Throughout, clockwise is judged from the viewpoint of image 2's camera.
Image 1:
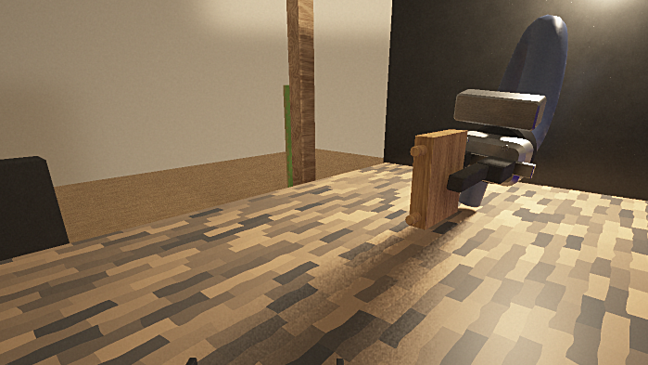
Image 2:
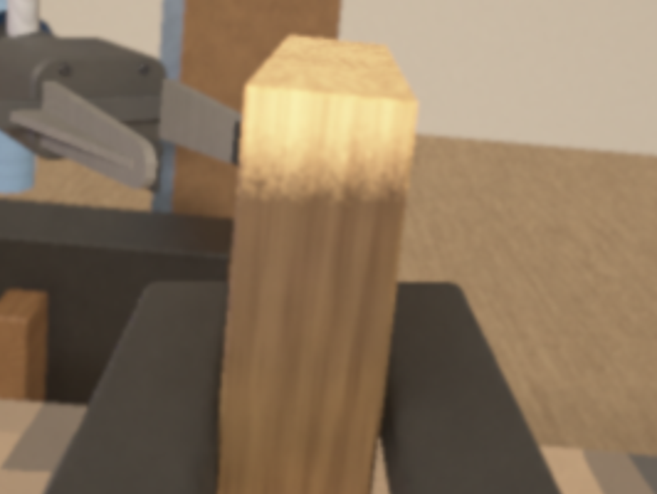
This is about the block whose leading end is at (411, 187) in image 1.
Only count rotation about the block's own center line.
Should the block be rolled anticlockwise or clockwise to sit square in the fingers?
Anticlockwise
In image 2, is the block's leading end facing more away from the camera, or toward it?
Away
